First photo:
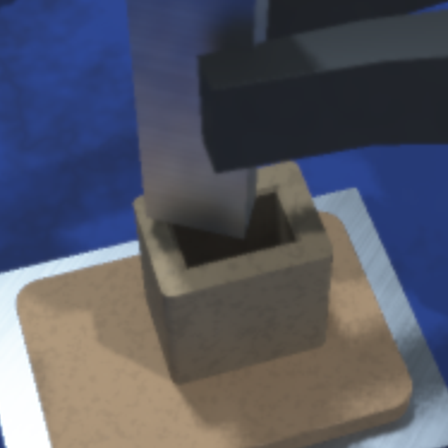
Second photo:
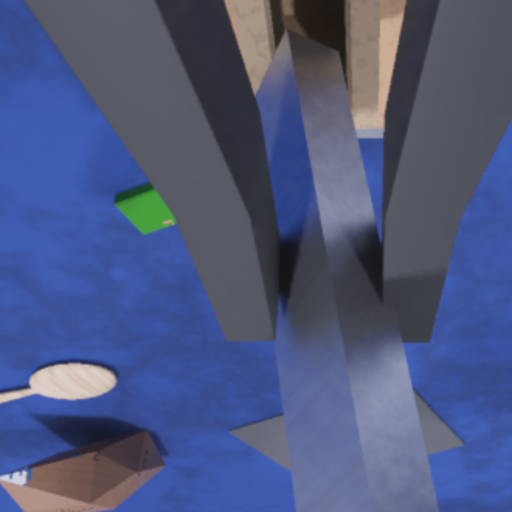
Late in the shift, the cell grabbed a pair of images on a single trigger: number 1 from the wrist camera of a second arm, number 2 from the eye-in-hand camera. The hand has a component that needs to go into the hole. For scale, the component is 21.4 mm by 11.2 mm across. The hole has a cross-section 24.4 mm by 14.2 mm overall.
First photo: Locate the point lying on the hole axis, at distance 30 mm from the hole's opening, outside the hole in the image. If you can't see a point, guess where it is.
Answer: x=230, y=132
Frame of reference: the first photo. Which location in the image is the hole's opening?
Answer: x=232, y=226
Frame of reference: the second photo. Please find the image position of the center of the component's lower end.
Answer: x=290, y=86
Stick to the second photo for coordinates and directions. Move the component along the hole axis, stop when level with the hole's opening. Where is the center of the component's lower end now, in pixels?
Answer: x=290, y=74
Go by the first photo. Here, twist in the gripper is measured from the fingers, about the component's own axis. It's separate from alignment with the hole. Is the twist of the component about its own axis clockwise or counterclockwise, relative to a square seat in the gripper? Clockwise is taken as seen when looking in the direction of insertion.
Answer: clockwise
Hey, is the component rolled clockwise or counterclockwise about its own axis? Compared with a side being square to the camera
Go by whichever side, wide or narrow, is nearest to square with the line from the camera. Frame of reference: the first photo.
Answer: clockwise
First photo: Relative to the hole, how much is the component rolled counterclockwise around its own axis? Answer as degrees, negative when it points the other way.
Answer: -30
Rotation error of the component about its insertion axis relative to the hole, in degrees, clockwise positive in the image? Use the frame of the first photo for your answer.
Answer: +30
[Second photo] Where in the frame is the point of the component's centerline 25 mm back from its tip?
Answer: x=305, y=176
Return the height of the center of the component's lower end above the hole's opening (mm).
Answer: 3
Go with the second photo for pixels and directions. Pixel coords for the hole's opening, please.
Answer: x=310, y=49
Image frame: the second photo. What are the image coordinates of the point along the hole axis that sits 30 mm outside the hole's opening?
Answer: x=310, y=158
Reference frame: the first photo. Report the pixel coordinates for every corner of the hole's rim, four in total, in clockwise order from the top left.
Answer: x=168, y=214, x=276, y=188, x=296, y=238, x=186, y=265
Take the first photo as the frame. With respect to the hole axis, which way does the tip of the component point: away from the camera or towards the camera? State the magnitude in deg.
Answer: 7 degrees away
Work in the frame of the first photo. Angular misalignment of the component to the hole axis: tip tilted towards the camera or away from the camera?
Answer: away
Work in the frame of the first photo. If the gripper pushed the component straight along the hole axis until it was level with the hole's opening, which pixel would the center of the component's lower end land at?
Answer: x=201, y=216
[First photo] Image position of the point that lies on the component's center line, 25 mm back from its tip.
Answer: x=200, y=139
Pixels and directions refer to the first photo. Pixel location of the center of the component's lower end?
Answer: x=201, y=206
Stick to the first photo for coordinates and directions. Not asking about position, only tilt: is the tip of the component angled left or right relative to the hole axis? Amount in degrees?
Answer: 1 degree left
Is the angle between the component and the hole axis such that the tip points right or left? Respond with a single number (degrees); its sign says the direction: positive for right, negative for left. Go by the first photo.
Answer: -1
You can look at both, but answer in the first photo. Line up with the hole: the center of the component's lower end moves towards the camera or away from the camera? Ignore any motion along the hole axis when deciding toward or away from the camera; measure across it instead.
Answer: towards
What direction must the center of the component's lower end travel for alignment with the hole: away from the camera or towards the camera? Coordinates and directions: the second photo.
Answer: towards
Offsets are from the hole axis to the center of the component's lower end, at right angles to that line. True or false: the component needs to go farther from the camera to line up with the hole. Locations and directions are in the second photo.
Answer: False
